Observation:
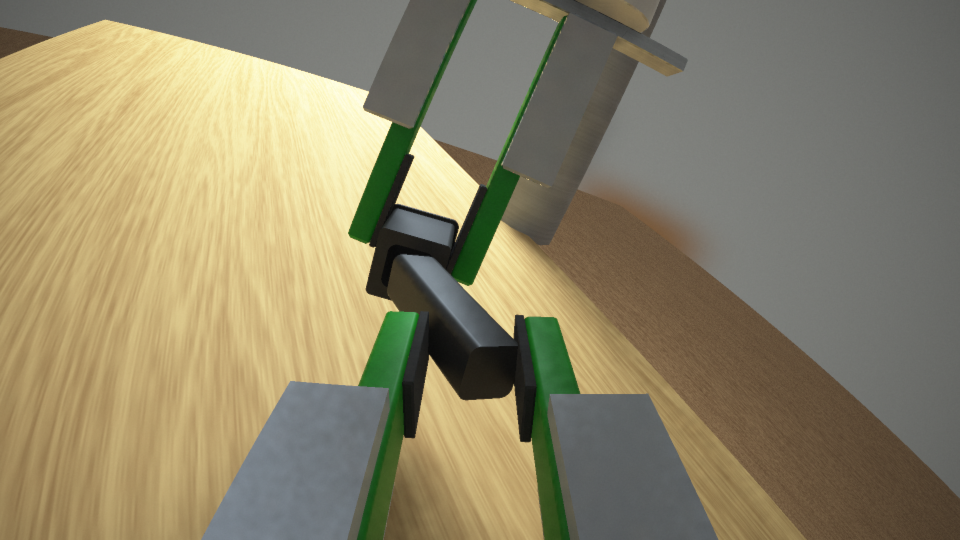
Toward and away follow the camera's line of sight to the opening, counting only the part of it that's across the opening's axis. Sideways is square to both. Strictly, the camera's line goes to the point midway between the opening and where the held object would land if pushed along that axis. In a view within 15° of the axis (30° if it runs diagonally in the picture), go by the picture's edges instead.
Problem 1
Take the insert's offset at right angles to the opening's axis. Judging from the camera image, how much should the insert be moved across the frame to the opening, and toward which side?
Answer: 2.3 mm toward the left

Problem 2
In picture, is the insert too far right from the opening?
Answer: Yes

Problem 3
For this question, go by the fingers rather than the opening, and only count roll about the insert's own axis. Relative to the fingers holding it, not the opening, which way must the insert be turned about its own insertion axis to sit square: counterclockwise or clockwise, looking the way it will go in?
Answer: Counterclockwise

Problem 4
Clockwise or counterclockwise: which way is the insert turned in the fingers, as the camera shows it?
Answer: clockwise

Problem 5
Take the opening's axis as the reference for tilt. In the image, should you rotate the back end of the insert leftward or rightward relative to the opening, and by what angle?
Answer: Leftward, 27°

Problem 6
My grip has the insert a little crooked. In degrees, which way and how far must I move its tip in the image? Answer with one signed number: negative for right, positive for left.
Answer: -27°
